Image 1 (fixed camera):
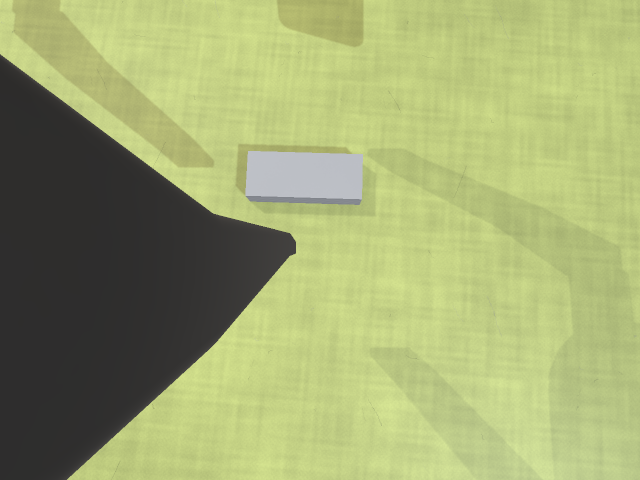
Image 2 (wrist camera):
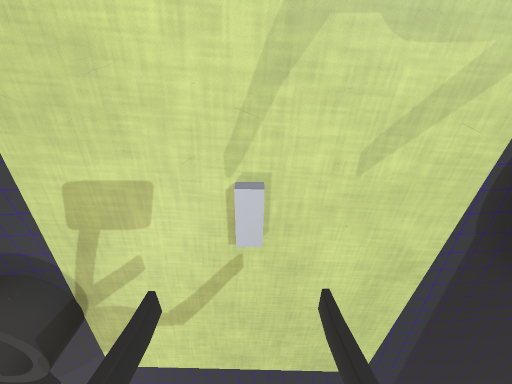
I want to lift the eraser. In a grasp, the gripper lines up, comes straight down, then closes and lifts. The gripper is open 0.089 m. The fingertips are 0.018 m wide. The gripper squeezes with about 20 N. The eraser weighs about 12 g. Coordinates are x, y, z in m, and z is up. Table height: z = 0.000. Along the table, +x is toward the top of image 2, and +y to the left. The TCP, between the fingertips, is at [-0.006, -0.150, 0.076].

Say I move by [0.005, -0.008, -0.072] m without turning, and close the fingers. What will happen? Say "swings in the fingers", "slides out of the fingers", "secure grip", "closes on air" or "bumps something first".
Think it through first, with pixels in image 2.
Open fingertips: [200, 218] and [307, 216]
Their height above the table: 0.004 m
Way in: clear.
The fingers overlap it by 0.008 m from their tips.
Width at the pads: 0.022 m
Once gripped, the pads press on it head-on.
Weight: about 12 g
Center of mass: [249, 216], 0.003 m horizontally from the middle of where it's gripped
The pads can hold that.
Answer: secure grip

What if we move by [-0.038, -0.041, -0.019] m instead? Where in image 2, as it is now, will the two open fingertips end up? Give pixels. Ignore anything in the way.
[237, 310] and [361, 308]

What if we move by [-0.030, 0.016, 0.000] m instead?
[143, 333] and [287, 330]

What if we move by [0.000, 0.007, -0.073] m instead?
[183, 222] and [288, 220]

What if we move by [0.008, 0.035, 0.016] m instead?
[68, 322] and [257, 319]

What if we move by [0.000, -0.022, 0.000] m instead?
[198, 301] and [359, 299]

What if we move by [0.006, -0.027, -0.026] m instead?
[215, 259] and [352, 257]

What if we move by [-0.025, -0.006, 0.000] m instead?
[178, 327] and [324, 325]
